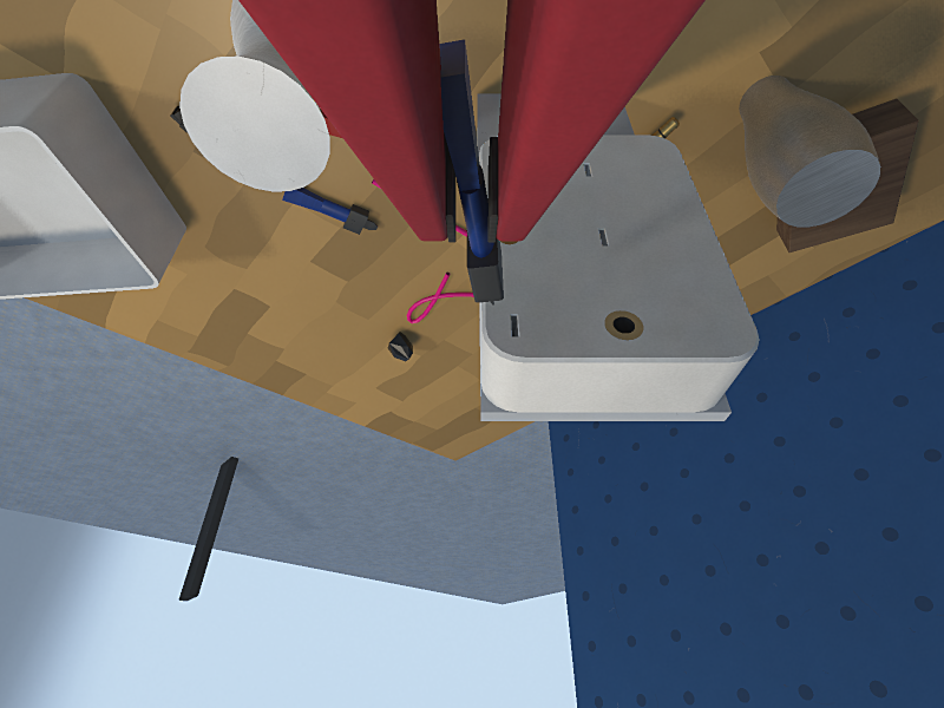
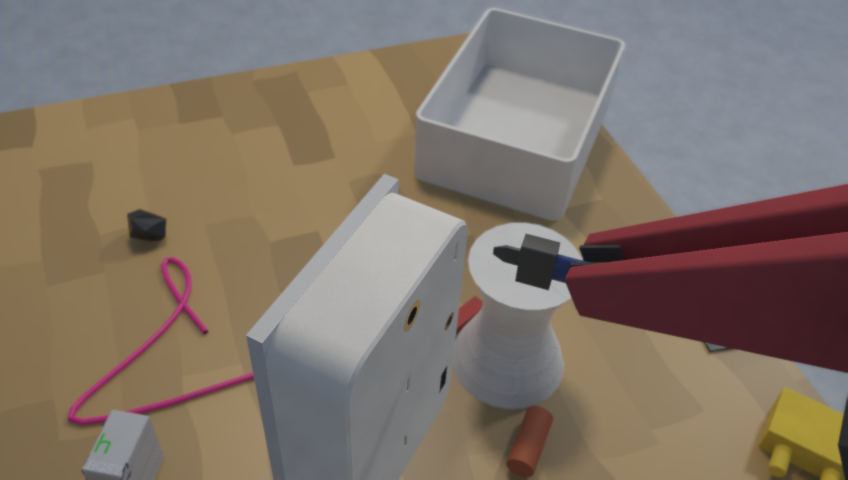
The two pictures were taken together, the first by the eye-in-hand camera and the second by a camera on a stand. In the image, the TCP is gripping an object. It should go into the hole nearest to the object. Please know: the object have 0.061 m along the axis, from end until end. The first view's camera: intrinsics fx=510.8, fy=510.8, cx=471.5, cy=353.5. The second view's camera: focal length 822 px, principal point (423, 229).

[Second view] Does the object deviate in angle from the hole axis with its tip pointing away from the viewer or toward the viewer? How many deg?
6 deg toward

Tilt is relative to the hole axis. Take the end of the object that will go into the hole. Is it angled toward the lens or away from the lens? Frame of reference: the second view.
Toward the lens

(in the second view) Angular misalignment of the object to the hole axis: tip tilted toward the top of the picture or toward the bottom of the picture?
Down

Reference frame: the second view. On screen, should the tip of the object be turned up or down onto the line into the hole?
up

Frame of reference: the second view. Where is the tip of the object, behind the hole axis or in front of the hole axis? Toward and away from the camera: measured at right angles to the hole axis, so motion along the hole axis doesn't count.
Behind
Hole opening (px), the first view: (514, 325)
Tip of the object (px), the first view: (493, 300)
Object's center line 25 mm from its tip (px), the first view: (479, 226)
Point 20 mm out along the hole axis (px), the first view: (520, 273)
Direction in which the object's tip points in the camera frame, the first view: [0.16, 0.58, 0.80]
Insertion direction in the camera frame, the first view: [0.00, 0.60, 0.80]
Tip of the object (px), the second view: (493, 250)
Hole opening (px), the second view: (456, 251)
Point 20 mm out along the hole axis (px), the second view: (512, 274)
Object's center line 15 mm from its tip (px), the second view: (537, 262)
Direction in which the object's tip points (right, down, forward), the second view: [-0.95, -0.25, 0.20]
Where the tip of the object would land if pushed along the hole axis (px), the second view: (464, 239)
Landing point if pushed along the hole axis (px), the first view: (491, 325)

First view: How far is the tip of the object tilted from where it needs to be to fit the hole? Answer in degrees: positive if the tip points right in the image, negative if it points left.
+9°
